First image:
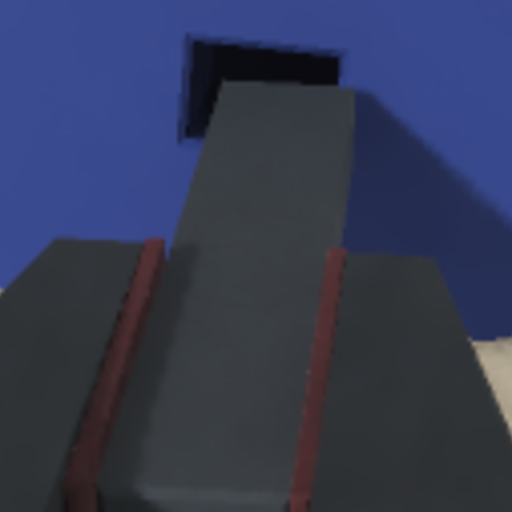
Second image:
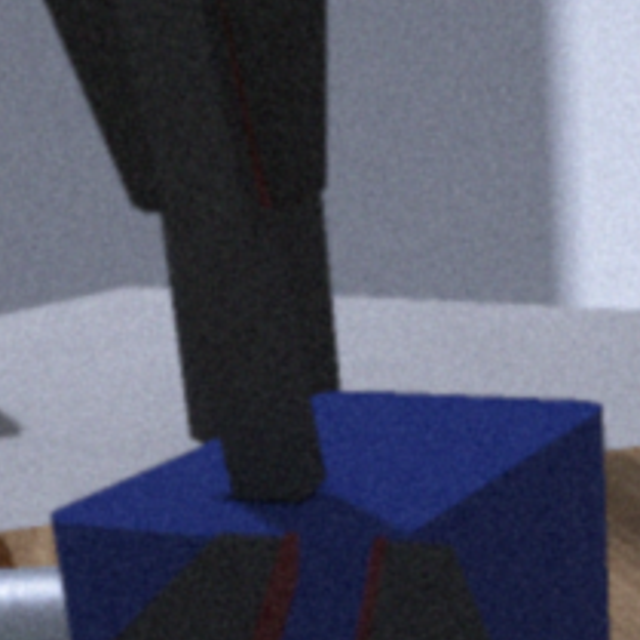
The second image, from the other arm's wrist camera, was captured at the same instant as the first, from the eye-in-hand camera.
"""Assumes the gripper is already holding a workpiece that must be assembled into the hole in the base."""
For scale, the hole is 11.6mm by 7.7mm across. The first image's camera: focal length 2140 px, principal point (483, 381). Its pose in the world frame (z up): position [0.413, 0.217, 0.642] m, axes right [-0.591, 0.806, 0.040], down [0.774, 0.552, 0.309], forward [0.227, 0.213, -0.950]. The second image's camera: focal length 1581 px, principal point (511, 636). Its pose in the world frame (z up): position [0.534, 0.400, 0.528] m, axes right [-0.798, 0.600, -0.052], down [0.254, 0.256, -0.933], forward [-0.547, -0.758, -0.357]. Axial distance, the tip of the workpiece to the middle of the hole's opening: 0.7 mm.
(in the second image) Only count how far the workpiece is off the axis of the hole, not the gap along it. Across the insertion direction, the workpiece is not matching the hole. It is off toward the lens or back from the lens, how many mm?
Toward the lens, 2 mm.

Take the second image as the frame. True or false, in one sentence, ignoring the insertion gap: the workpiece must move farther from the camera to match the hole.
True, it must move farther from the camera.

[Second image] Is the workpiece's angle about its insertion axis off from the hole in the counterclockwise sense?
Yes.

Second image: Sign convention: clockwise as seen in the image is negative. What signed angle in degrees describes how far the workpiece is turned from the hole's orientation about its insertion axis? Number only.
4

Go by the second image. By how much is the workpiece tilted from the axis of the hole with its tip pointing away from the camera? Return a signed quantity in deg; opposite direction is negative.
7

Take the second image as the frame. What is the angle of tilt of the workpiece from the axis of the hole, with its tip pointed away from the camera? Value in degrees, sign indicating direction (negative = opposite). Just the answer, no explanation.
7

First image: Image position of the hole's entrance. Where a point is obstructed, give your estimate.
(262, 99)

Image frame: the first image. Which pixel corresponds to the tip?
(289, 120)

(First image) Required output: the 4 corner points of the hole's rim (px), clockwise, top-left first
(192, 41), (341, 58), (332, 155), (184, 139)

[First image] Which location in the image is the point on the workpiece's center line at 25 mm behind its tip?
(260, 249)

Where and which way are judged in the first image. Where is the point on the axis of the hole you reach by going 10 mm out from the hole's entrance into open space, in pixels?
(254, 124)

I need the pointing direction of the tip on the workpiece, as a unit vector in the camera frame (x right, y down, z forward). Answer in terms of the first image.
[0.00, -0.46, 0.89]

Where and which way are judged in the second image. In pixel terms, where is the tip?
(281, 491)

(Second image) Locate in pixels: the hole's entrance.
(272, 493)

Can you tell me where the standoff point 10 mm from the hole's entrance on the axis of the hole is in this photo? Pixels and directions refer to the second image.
(263, 414)

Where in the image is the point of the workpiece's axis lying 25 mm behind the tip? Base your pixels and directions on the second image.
(238, 296)

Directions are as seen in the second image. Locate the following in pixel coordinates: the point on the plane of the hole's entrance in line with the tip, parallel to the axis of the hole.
(281, 497)

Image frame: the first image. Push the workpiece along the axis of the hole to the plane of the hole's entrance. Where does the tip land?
(289, 118)
